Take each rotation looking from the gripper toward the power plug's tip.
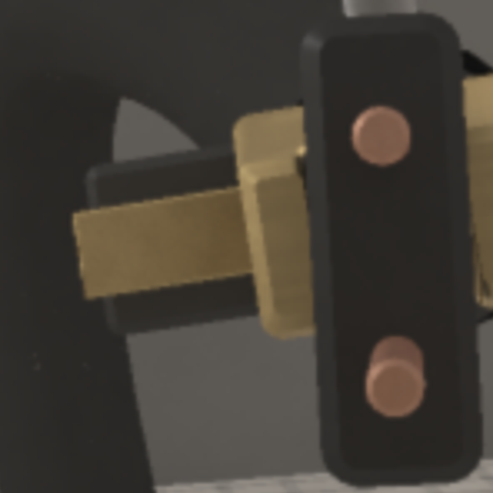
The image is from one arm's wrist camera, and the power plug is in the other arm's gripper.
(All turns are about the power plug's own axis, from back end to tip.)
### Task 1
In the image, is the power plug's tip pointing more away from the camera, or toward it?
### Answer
Toward

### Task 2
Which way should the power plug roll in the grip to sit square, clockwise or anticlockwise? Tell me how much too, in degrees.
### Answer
Clockwise, 6°
